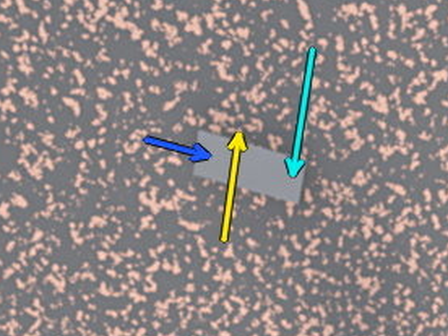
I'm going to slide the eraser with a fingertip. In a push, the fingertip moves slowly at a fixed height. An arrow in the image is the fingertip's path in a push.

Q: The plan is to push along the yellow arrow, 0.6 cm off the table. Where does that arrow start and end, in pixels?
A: From (223, 239) to (238, 134)

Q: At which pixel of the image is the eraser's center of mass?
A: (253, 168)

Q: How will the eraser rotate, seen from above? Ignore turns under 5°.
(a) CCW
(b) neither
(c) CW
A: c
